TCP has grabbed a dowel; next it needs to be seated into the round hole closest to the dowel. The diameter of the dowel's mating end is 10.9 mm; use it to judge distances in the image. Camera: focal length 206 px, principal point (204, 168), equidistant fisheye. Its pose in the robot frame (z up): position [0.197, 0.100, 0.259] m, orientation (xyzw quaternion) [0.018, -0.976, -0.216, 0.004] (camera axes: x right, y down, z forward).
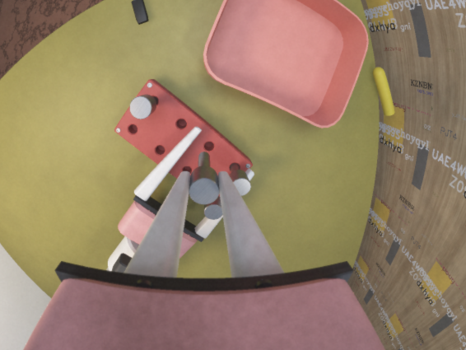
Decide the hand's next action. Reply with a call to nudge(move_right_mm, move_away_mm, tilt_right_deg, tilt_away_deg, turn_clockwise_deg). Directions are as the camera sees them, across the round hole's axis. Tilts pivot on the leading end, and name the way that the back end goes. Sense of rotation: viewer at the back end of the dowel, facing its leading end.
nudge(5.8, 4.7, 0, 0, 0)

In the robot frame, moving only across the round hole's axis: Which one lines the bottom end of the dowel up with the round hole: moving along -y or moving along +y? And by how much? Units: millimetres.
+y, 4 mm

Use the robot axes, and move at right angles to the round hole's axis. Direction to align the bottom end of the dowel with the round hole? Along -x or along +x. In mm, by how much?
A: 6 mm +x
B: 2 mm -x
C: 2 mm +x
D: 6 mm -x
D

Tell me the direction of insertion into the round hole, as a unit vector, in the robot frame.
[0.00, 0.00, -1.00]

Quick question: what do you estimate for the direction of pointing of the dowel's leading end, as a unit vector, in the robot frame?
[0.00, 0.00, -1.00]
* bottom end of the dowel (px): (204, 156)
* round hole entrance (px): (209, 146)
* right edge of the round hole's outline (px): (214, 146)

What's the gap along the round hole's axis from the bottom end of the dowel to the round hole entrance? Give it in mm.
Hard to tell at this size: roughly 38 to 63 mm. A closer look would help.
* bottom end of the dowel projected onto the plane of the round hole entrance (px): (204, 142)
